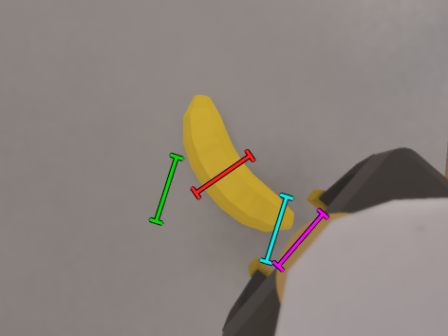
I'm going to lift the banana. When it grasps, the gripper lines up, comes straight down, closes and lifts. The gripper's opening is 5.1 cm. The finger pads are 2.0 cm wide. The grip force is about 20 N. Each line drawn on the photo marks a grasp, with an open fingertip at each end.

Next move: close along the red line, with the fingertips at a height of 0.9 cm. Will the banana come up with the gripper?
Yes.
